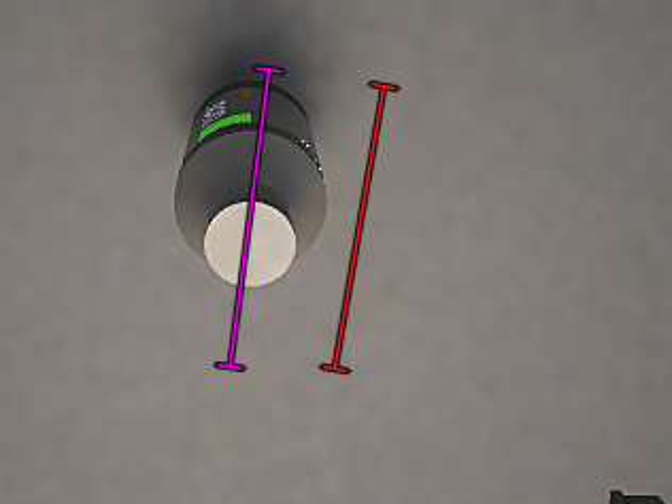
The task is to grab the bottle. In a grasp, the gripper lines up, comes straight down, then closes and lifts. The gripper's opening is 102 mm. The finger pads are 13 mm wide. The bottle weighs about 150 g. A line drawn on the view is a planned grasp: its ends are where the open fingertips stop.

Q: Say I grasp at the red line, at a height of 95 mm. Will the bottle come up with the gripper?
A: No
